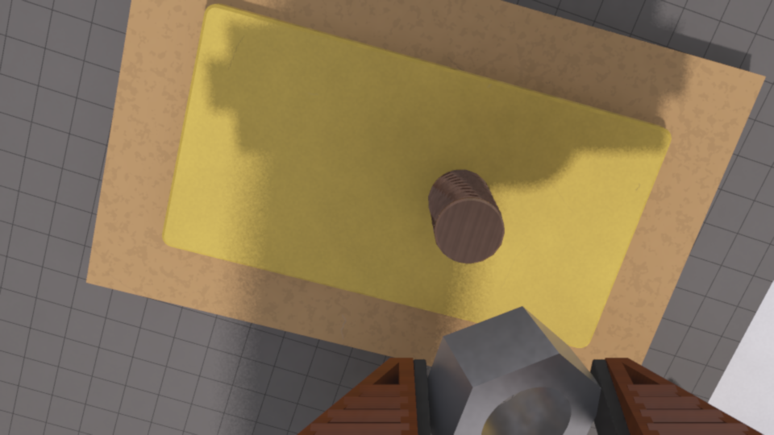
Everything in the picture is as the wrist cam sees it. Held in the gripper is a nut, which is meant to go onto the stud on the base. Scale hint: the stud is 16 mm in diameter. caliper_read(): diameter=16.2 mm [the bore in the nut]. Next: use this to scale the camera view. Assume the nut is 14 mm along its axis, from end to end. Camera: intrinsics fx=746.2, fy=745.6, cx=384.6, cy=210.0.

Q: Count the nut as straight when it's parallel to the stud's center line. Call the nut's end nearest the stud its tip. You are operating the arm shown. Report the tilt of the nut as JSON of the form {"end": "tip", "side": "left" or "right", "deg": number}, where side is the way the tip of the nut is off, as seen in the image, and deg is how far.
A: {"end": "tip", "side": "left", "deg": 12.8}

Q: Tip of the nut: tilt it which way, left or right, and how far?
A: 12.8° to the right

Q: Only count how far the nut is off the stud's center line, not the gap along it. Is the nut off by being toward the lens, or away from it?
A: Away from the lens, 14.0 mm.

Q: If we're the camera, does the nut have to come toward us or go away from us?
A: toward us

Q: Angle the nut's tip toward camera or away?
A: away

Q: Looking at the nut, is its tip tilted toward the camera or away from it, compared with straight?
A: toward
